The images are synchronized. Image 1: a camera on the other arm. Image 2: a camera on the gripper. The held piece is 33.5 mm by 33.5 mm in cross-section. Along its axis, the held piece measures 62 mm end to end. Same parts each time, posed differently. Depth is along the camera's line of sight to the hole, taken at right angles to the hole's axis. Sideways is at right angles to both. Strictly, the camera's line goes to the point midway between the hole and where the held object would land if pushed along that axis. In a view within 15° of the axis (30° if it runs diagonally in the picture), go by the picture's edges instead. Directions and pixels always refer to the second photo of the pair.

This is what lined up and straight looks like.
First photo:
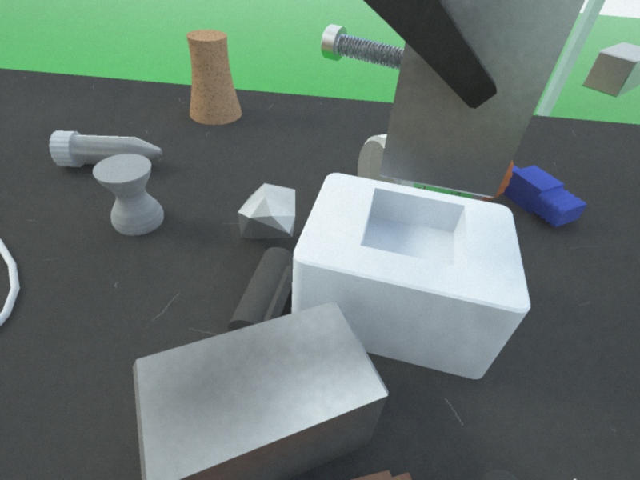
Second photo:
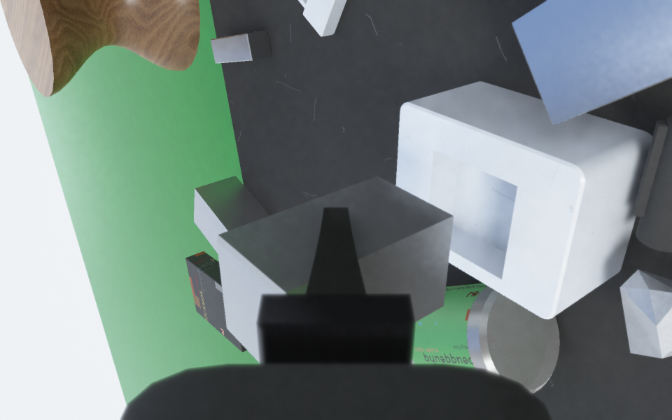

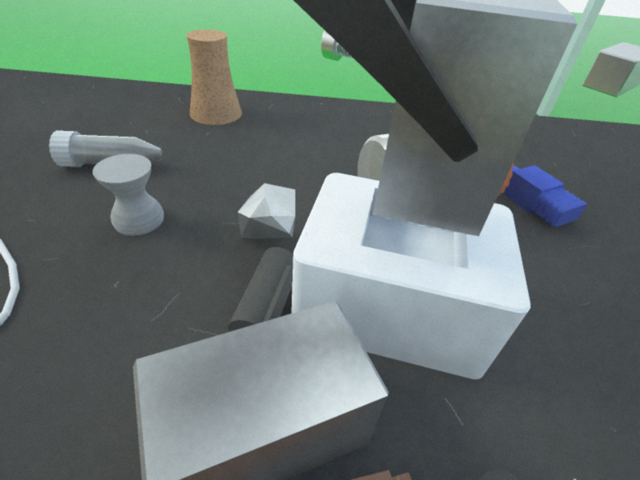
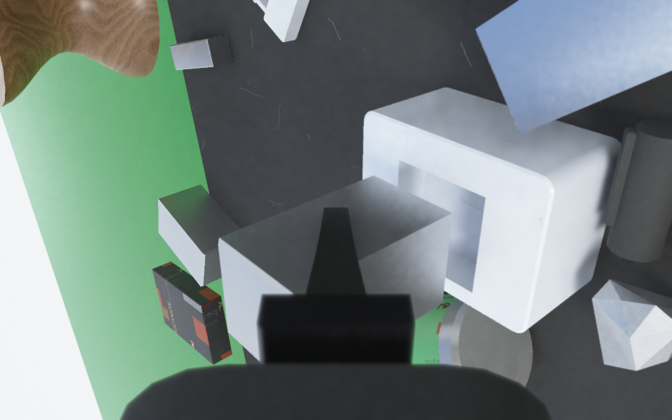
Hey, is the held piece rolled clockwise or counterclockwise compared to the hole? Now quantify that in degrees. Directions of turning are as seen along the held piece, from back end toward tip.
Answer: 0 degrees

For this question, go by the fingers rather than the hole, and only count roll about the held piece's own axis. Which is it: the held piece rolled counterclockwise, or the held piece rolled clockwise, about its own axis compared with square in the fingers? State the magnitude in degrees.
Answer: 0 degrees

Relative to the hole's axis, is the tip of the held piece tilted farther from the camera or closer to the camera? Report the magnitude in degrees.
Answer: 0 degrees
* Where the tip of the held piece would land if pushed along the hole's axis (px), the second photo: (434, 224)
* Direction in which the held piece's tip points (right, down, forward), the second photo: [0.75, -0.32, 0.57]

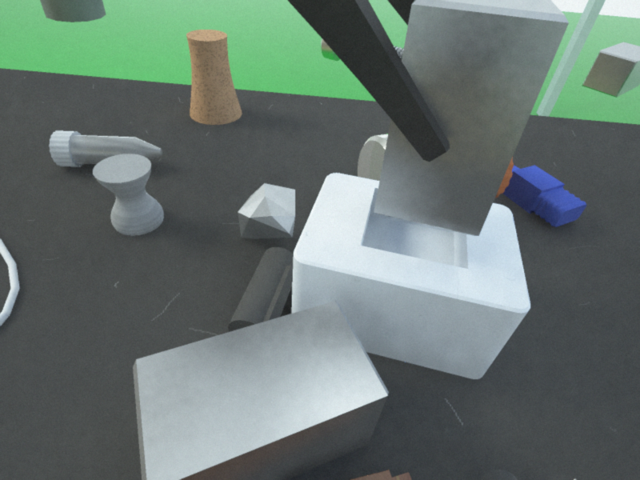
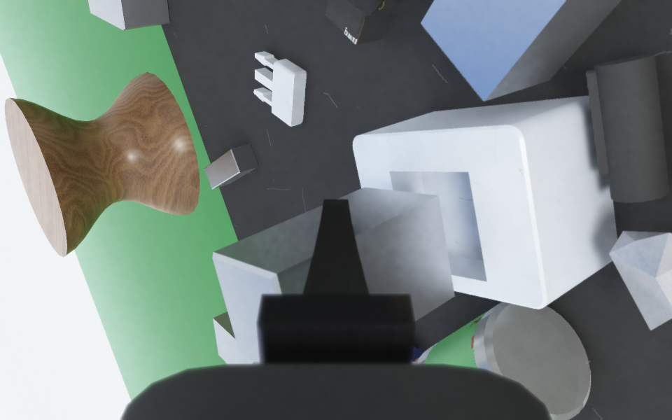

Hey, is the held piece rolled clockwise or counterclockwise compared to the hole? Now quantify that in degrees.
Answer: 3 degrees clockwise

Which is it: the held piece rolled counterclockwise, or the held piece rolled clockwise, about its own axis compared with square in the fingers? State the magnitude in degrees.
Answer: 17 degrees counterclockwise

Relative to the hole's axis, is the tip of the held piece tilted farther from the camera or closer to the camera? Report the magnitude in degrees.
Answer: 0 degrees
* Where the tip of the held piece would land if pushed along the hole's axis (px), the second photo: (432, 227)
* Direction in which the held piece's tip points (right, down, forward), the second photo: [0.76, -0.33, 0.56]

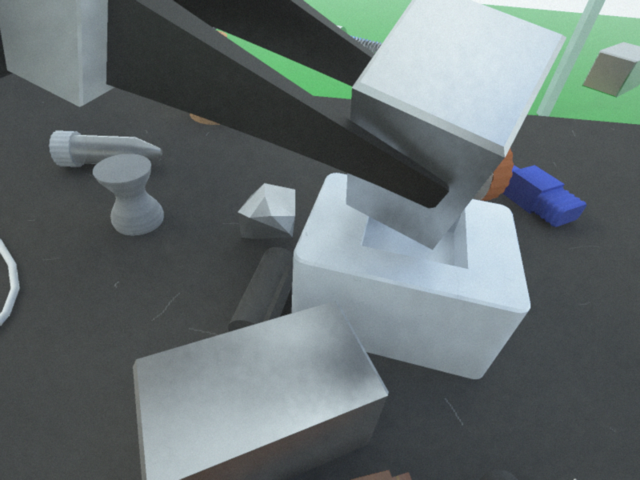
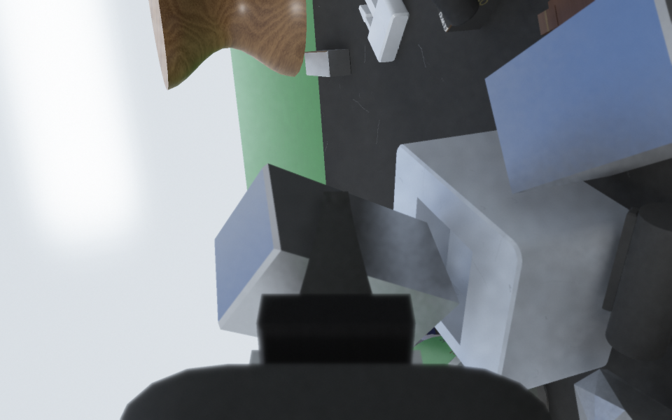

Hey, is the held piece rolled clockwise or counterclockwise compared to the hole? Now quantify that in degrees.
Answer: 17 degrees clockwise

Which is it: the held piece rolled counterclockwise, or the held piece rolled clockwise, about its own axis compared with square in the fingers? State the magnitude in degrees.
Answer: 16 degrees clockwise

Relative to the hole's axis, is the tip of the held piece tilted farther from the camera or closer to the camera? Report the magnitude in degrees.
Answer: 19 degrees farther
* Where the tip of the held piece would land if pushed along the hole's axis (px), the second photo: (445, 286)
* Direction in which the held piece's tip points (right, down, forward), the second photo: [0.83, 0.29, 0.48]

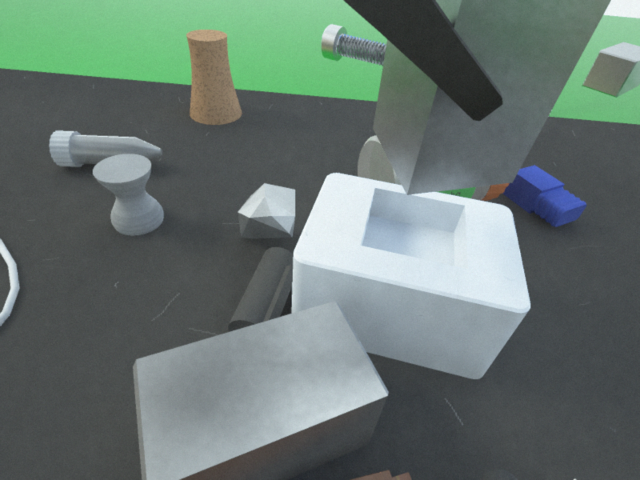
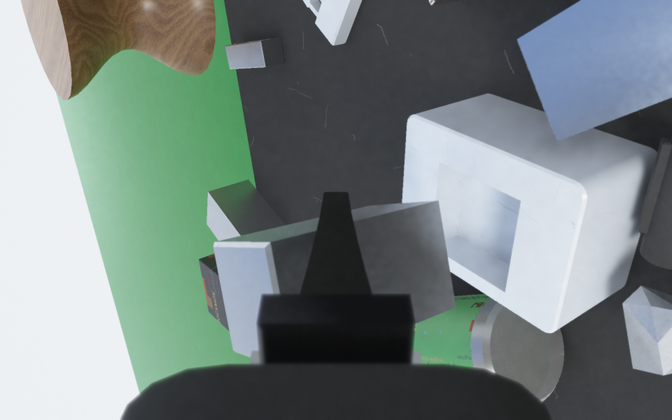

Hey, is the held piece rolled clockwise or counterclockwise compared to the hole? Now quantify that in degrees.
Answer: 26 degrees counterclockwise

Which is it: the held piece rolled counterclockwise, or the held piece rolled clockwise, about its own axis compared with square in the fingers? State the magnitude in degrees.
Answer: 26 degrees counterclockwise

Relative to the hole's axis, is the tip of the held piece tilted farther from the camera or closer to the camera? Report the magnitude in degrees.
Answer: 5 degrees farther
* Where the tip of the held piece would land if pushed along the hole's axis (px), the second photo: (471, 226)
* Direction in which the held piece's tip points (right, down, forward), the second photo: [0.80, -0.18, 0.57]
